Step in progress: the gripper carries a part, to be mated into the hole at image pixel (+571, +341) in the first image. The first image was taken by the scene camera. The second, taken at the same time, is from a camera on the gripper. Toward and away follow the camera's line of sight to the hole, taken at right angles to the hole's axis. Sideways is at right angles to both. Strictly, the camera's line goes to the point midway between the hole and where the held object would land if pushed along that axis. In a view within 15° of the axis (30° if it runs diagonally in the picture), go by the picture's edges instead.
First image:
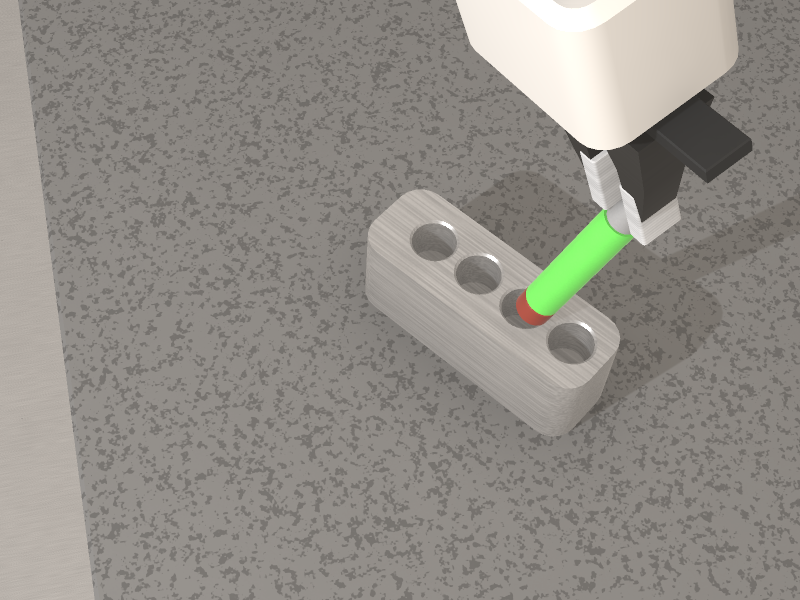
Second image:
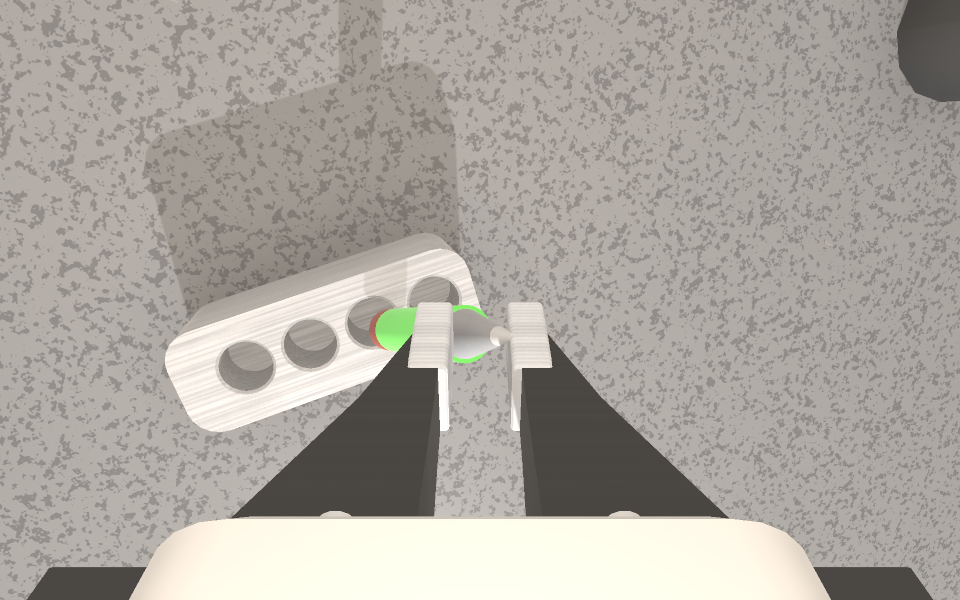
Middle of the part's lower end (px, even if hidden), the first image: (531, 309)
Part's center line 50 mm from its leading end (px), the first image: (592, 249)
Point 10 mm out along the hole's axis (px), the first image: (575, 328)
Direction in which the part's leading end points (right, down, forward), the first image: [-0.36, 0.46, 0.81]
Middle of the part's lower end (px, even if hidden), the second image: (388, 329)
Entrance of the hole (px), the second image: (434, 301)
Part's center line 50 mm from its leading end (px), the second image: (435, 332)
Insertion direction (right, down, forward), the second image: [-0.21, -0.24, 0.95]
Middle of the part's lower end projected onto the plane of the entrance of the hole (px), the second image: (387, 324)
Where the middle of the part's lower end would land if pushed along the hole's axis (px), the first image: (529, 317)

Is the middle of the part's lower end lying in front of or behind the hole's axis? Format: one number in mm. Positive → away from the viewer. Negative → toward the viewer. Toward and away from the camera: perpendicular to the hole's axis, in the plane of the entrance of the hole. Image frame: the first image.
5.8

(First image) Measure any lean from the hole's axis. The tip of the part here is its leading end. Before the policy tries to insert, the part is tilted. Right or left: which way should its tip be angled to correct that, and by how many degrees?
Right, 19 degrees

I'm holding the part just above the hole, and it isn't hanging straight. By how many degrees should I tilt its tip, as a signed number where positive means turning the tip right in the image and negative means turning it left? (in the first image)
19°
